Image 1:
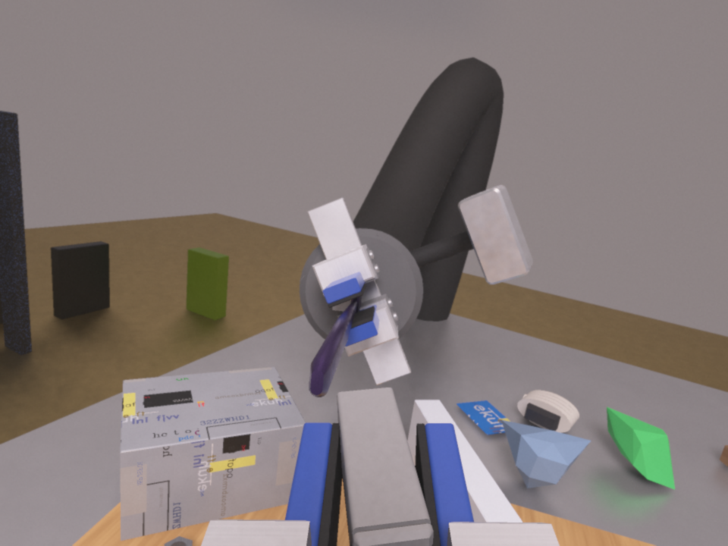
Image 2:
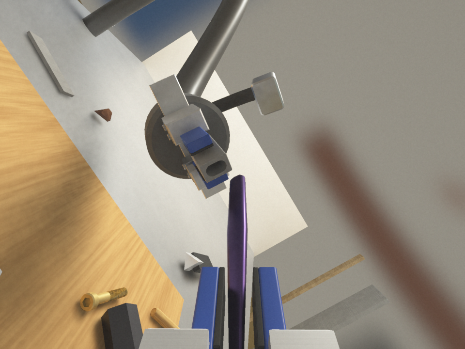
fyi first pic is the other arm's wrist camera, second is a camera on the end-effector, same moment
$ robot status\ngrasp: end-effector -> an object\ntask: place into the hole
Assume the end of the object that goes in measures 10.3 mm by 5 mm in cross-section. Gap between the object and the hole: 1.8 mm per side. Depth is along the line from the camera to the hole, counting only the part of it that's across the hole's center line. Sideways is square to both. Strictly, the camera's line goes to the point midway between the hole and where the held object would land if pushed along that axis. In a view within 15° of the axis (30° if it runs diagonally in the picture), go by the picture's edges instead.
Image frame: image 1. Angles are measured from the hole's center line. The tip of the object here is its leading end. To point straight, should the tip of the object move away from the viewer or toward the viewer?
away
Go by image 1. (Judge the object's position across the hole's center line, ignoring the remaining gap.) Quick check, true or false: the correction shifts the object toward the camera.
False
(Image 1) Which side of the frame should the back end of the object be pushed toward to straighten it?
Left
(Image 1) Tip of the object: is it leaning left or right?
Left.
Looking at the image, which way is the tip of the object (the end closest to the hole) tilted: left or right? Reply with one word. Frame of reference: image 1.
left
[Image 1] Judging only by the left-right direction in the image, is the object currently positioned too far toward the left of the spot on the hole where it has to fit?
Yes
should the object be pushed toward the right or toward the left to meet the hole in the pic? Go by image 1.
toward the right
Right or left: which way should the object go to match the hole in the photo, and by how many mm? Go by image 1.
Right, 10.5 mm
